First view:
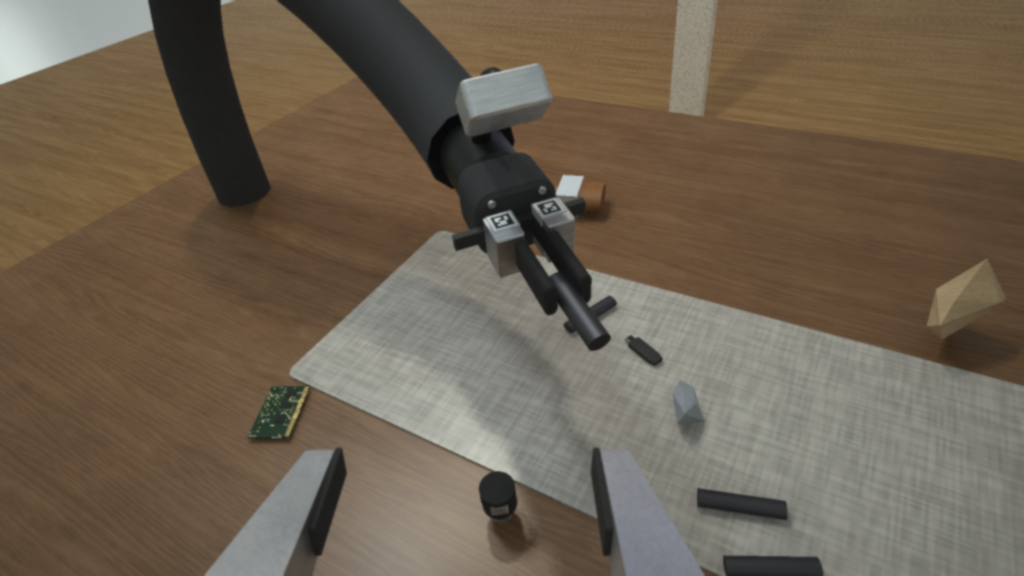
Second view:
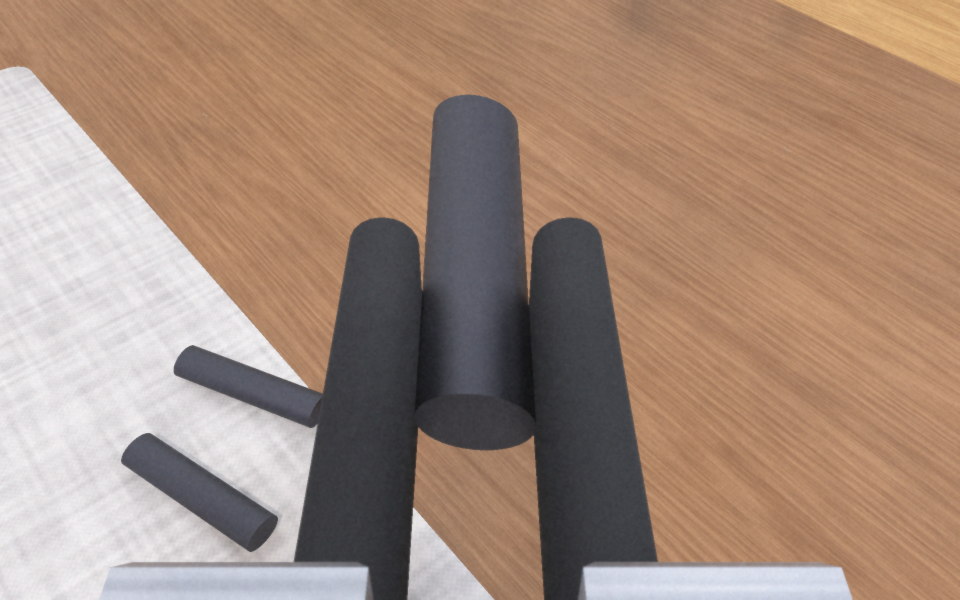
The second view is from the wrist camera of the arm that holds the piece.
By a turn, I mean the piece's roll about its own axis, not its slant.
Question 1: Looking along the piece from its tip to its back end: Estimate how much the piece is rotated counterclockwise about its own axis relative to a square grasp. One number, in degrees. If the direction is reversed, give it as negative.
18
